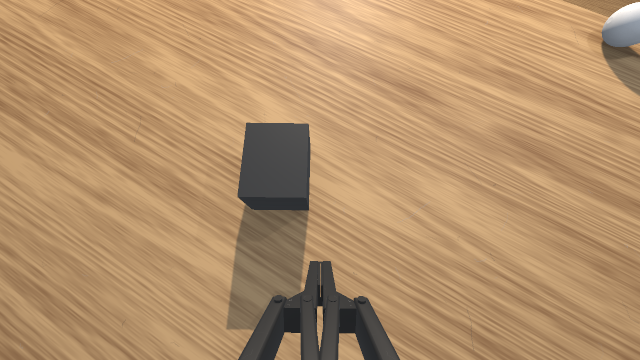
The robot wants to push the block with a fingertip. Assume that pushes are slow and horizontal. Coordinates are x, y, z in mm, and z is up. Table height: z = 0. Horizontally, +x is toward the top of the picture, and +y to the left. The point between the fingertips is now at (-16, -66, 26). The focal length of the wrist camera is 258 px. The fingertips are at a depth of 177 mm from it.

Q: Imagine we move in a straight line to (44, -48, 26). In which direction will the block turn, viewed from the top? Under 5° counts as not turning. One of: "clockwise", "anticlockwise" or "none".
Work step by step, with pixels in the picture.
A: The push goes from (320, 271) to (296, 187).
In the picture, it goes mostly up.
The center of mass is at (279, 168).
The push's line passes right of the center of mass.
Pushing up, right of the center of mass, turns it counterclockwise.
Answer: anticlockwise

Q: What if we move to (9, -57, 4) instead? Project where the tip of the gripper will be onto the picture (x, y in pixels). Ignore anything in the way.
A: (309, 237)
